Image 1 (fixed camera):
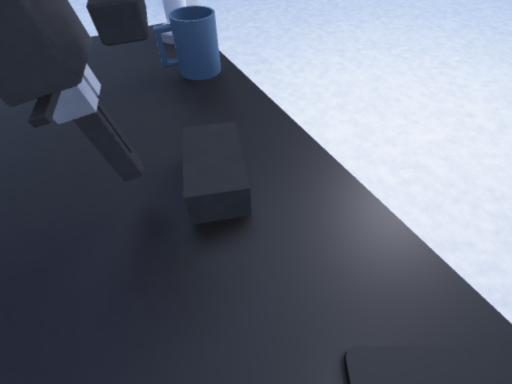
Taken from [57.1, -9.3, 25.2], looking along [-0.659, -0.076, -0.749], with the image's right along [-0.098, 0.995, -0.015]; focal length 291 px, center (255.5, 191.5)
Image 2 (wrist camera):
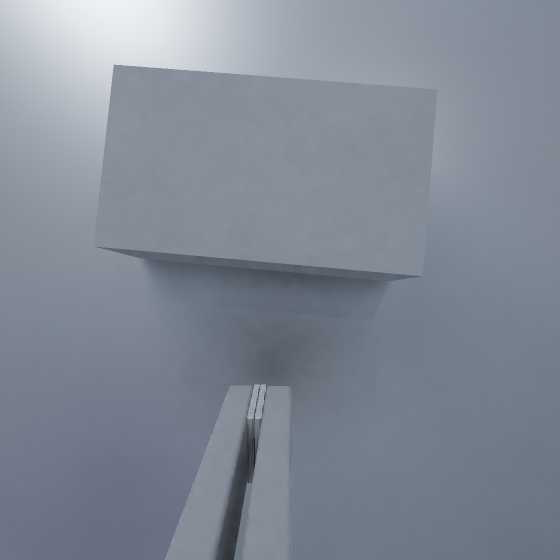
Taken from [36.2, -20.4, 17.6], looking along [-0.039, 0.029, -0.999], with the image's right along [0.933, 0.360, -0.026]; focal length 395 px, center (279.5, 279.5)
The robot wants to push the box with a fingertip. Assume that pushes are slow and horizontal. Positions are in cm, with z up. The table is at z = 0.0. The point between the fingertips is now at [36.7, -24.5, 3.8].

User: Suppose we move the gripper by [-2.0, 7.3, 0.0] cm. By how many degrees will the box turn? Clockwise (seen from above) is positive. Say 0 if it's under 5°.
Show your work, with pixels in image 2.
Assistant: The push goes from [260, 412] to [283, 196].
In image 2, it goes mostly up.
The center of mass is at [268, 185]. Projected to the push's height, it's at [265, 173].
The push's line passes right of the center of mass.
Pushing up, right of the center of mass, turns it counterclockwise.
Answer: -7
